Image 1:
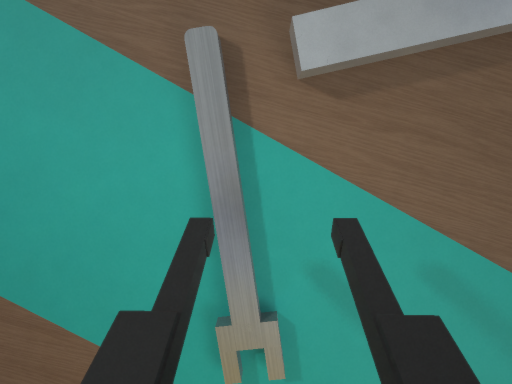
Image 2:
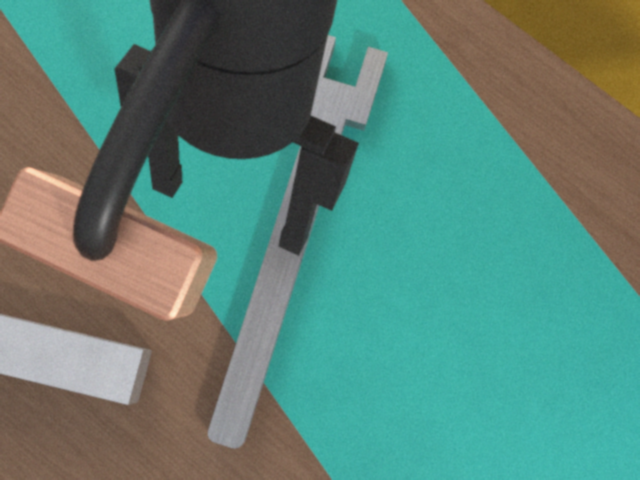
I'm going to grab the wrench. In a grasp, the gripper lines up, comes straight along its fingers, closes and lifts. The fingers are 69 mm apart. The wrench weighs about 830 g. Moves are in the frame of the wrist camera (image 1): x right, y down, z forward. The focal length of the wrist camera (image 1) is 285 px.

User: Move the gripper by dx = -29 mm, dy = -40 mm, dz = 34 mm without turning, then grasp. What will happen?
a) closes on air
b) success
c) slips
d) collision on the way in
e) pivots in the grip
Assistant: a

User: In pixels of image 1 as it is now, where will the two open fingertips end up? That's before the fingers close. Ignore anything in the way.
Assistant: (180, 164) and (277, 163)

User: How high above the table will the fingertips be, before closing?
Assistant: 27 mm
